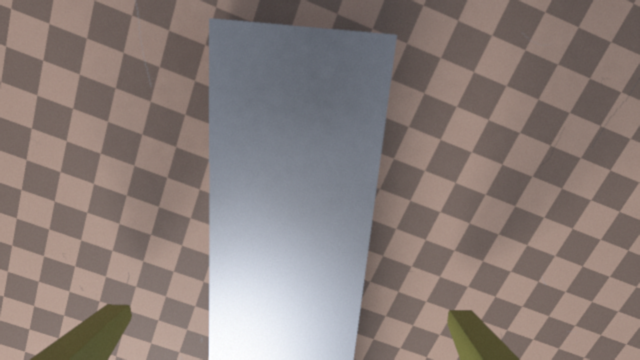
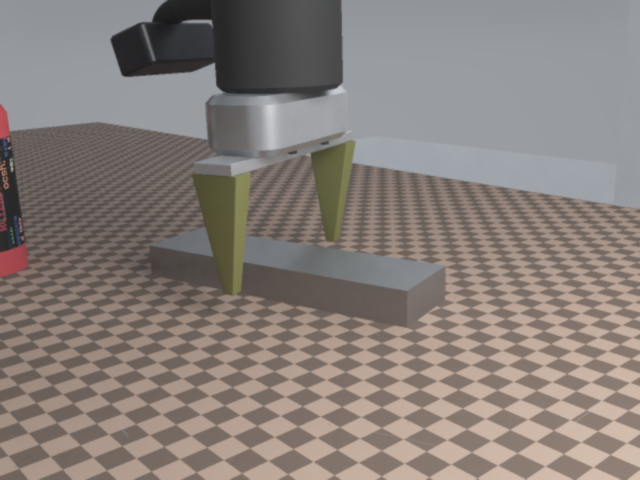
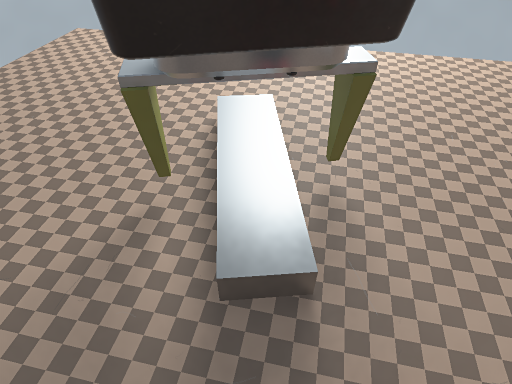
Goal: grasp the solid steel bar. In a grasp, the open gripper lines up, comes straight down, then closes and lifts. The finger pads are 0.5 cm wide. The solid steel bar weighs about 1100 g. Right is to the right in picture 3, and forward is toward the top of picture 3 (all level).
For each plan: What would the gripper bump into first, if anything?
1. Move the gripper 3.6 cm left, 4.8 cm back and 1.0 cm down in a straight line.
The solid steel bar
